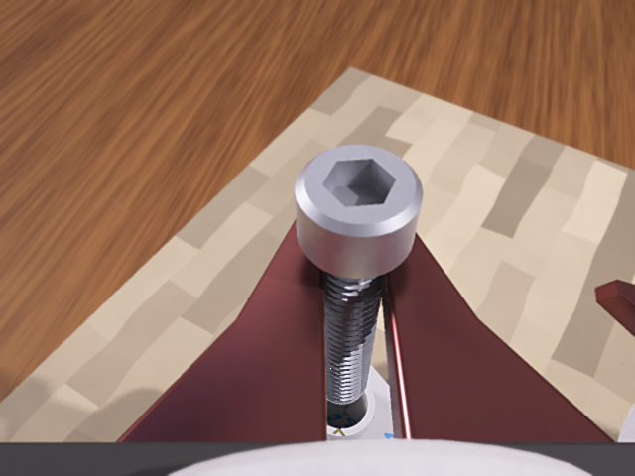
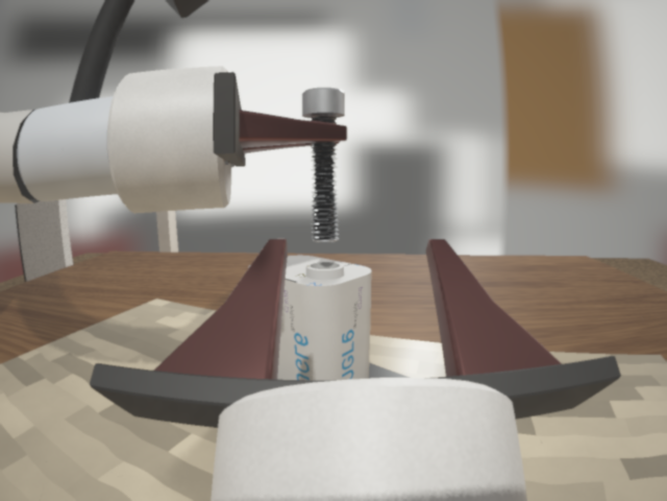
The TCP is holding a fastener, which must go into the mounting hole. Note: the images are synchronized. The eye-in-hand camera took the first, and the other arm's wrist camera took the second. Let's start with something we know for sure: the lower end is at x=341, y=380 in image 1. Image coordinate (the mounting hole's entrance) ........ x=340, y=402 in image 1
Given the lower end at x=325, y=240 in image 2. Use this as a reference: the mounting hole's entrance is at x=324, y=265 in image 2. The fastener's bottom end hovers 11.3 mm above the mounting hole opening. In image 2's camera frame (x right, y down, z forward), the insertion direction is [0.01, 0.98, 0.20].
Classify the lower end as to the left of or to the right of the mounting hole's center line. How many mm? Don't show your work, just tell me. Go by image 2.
Right, 0.3 mm
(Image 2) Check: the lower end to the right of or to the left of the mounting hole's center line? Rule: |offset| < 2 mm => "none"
none
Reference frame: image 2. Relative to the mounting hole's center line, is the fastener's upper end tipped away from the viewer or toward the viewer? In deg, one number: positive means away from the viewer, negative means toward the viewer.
0.0
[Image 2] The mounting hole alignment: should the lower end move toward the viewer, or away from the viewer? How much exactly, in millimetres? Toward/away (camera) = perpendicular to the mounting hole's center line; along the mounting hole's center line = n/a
Toward, 0.3 mm
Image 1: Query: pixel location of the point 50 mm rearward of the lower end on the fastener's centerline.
x=353, y=246
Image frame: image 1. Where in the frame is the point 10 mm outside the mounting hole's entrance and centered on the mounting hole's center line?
x=342, y=384
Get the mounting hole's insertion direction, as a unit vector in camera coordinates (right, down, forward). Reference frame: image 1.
[0.00, 0.64, 0.77]
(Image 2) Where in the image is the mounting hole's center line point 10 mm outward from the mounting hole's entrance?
x=324, y=243
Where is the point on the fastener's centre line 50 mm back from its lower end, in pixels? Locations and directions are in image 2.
x=323, y=124
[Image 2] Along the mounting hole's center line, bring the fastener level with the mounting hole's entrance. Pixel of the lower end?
x=325, y=265
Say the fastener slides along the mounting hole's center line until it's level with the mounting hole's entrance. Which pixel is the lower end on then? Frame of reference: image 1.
x=339, y=401
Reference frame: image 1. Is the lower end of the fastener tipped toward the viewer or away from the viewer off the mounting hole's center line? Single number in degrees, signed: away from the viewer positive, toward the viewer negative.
0.1
